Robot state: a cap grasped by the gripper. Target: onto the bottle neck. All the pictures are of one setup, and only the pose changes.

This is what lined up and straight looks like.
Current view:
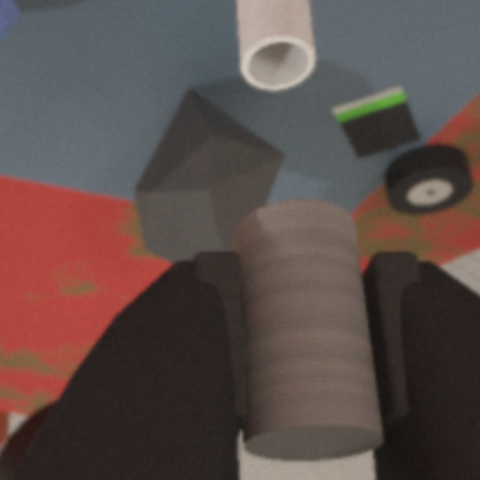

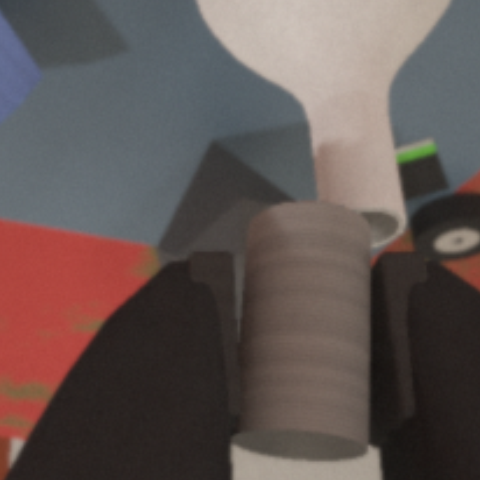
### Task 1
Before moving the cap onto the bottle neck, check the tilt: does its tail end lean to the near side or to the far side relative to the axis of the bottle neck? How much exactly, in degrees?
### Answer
Far side, 1.5°

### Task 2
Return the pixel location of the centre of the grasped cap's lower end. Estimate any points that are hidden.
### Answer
(308, 230)

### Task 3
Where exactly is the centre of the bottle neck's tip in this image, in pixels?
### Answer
(363, 229)

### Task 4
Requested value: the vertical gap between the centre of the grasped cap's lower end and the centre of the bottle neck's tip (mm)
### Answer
1.1 mm

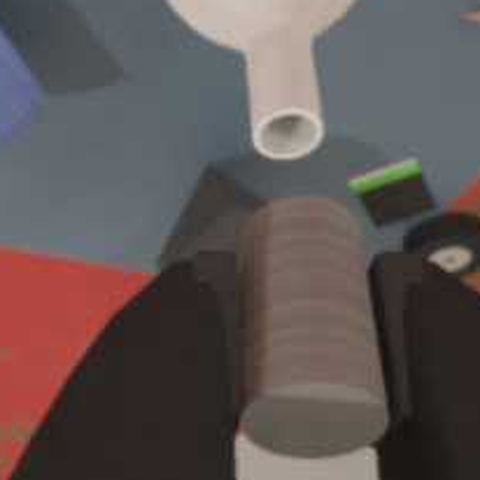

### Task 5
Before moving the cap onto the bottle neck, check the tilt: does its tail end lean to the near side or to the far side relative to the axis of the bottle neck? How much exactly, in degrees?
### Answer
Near side, 9.2°

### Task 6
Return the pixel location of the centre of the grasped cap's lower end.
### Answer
(299, 238)

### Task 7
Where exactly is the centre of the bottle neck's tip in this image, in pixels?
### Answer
(288, 135)

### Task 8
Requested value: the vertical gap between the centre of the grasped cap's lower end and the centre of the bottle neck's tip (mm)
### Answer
22.9 mm
